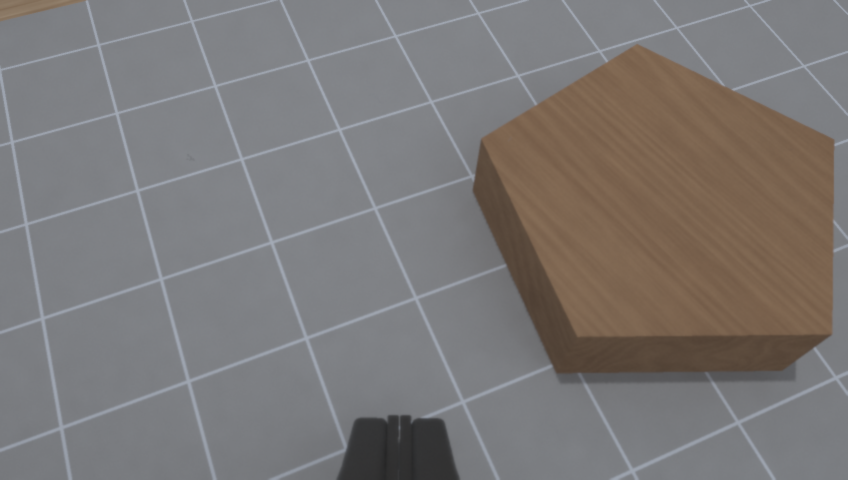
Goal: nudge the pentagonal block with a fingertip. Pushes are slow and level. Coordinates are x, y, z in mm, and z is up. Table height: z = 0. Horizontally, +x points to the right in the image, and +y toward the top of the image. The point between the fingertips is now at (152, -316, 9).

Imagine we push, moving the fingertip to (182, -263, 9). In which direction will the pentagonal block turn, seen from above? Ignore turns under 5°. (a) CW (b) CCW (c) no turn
a

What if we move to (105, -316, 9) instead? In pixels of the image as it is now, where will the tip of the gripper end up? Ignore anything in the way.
(151, 443)
